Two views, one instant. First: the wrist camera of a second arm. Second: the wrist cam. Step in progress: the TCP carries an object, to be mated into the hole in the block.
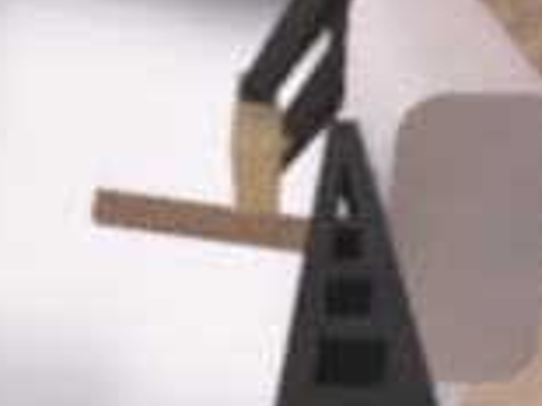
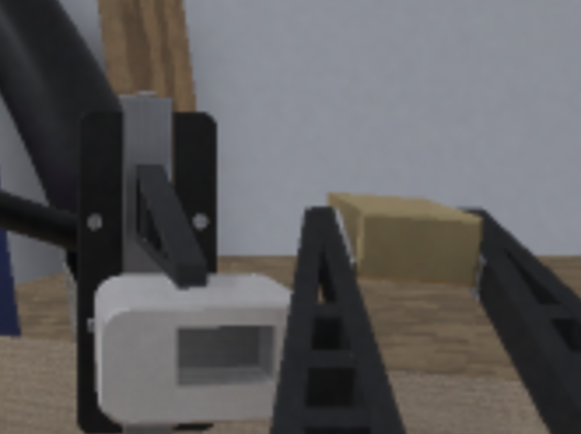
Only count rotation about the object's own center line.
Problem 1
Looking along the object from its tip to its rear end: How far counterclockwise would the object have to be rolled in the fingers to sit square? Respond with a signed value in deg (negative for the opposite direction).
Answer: -3.7
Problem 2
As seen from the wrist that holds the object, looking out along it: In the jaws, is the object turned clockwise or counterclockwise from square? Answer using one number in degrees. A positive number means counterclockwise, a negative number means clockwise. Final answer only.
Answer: -3.7
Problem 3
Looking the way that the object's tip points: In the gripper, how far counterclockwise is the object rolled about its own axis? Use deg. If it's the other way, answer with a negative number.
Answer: -3.7
